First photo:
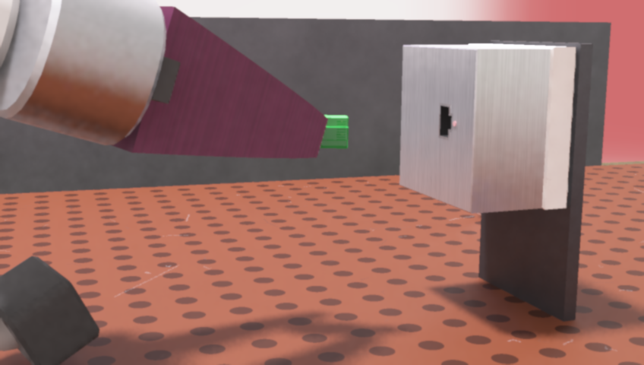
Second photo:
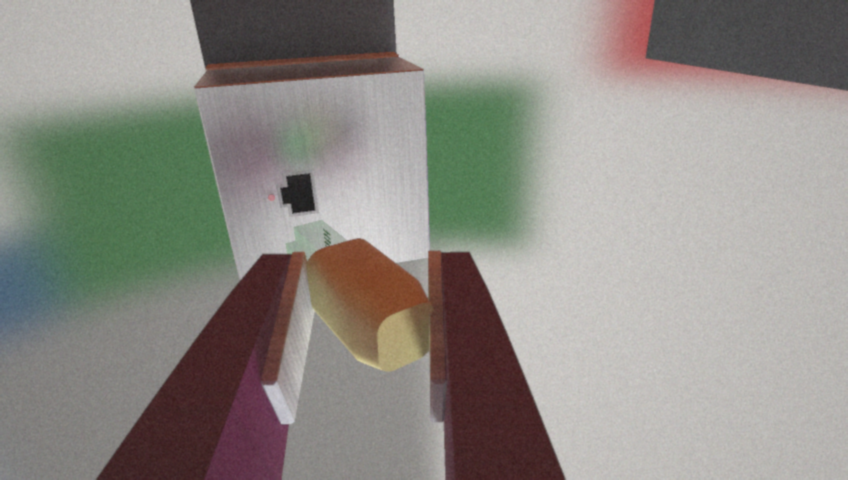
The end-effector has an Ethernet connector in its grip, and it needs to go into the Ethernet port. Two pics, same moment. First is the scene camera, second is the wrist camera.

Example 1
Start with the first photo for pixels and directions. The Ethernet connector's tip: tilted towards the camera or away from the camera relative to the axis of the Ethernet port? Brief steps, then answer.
If it were straight, the Ethernet connector would be seen about 68° from end-on
It's seen about 87° from end-on
Its tail end leans 87 - 68 = 19° away from the camera, so its tip points towards the camera
Final answer: towards
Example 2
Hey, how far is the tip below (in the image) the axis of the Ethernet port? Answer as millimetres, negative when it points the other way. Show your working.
Tip at (347, 132), Ethernet port at (444, 121)
Gap along the axis ≈ 41.3 mm
Pushed straight in, it lands at (444, 128)
Its miss has a component of 7.1 px down in the image
Scale that way ≈ 2.54 px/mm
Offset = 7.1 / 2.54 = 2.8 mm
Final answer: 2.8
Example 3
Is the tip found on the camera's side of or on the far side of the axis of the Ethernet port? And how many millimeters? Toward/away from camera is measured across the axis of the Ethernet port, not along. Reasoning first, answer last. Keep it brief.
The first photo: tip at (347, 132), Ethernet port at (444, 121)
The second photo: tip at (310, 246), Ethernet port at (301, 193)
Let g be the gap along the axis, d the offset away from the first photo's camera, and s the offset downward in the first photo
s ≈ 2.8 mm
In the first photo it looks 36.4 mm out along the axis: 0.88 g + 0.48 d = 36.4
In the second photo it looks 0.1 mm across the axis (right is positive): 0.99 d - 0.12 s = 0.1
Solving: g = 41.1 mm, d = 0.4 mm
Final answer: 0.4 mm to the far side
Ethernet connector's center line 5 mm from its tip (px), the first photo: (334, 131)
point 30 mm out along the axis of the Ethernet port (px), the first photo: (375, 123)
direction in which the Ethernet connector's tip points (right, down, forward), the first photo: [1.00, 0.02, 0.03]
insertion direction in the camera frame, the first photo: [0.94, -0.05, 0.35]
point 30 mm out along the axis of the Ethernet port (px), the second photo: (308, 236)
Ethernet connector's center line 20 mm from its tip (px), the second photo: (351, 285)
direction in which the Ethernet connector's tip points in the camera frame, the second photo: [-0.57, -0.37, 0.73]
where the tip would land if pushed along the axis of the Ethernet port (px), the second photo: (299, 184)
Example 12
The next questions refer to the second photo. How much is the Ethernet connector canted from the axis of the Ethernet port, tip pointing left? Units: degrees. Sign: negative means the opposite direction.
19
